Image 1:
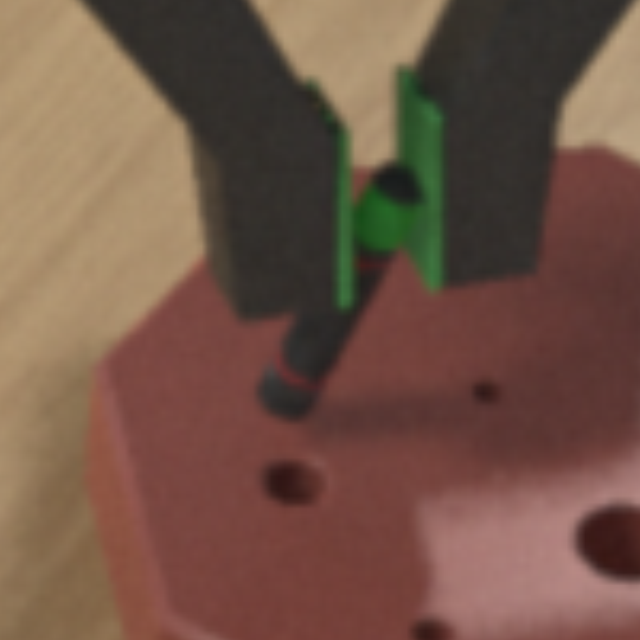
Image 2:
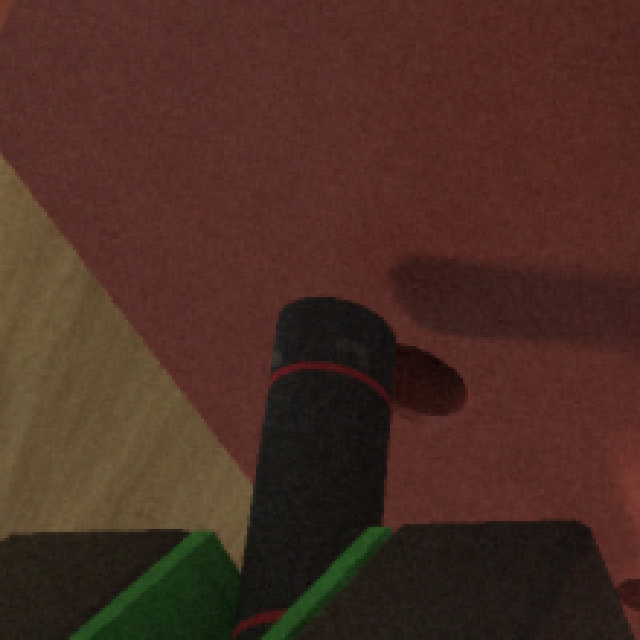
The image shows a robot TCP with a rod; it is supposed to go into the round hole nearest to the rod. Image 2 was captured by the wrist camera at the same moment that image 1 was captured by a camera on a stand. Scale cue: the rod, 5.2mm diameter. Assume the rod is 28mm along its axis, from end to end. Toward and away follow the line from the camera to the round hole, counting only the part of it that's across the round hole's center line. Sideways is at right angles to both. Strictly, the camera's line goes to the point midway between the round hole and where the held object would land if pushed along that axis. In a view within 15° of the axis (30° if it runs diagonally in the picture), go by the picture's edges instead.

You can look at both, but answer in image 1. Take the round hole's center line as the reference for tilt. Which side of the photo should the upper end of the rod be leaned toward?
The left.

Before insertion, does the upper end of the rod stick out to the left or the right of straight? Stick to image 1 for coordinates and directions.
right

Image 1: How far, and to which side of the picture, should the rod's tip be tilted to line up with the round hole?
15° to the right

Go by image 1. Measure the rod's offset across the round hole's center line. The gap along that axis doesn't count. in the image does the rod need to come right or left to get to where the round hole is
right

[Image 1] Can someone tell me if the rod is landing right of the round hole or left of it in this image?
It's landing left of it.

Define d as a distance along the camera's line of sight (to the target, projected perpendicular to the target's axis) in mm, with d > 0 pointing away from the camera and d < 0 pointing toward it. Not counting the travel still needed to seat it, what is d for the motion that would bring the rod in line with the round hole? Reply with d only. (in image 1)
-6.1

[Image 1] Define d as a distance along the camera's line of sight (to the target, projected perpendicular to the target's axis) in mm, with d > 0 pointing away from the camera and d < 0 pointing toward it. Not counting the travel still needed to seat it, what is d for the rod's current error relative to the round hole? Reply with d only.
6.1
